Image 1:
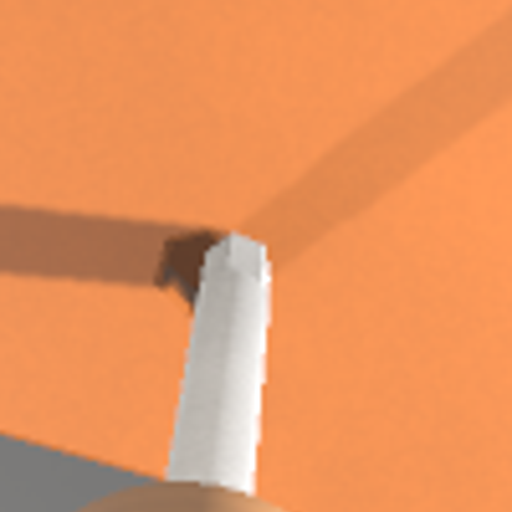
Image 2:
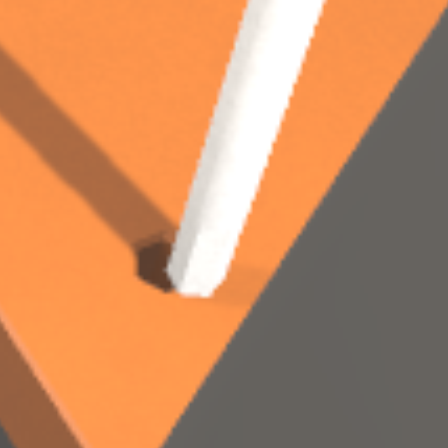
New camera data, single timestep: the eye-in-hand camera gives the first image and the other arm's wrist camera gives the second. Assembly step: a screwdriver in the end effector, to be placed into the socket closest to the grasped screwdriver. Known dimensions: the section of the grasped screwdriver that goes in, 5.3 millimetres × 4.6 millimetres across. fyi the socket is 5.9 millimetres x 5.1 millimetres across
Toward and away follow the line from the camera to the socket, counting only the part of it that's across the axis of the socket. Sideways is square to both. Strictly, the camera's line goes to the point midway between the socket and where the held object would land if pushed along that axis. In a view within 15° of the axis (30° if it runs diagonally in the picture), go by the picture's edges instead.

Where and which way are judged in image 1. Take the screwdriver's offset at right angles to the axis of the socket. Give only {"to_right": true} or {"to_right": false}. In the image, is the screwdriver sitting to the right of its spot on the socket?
{"to_right": true}
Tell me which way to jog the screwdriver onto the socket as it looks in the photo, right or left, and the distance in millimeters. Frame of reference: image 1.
Left, 3.0 millimeters
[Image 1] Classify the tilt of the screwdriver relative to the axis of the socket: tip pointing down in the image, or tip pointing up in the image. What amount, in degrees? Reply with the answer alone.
Up, 4°
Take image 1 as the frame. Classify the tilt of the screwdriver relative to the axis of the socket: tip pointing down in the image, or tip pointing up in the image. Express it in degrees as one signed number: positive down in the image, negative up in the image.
-4
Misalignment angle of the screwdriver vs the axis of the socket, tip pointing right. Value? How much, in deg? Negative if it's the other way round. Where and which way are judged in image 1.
1
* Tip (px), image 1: (238, 264)
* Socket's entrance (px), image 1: (199, 270)
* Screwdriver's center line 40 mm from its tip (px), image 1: (213, 453)
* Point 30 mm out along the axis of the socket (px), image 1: (183, 375)
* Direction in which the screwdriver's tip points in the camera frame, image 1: [0.10, -0.13, 0.99]
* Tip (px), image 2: (194, 276)
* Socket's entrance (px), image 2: (165, 261)
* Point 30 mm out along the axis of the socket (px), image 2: (262, 11)
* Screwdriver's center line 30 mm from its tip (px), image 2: (273, 37)
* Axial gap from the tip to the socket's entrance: 0.3 mm
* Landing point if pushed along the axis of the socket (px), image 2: (193, 278)
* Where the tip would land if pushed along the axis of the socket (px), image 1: (238, 263)
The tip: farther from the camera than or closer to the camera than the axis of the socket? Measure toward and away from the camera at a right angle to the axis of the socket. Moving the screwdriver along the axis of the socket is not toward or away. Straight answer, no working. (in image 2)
Closer
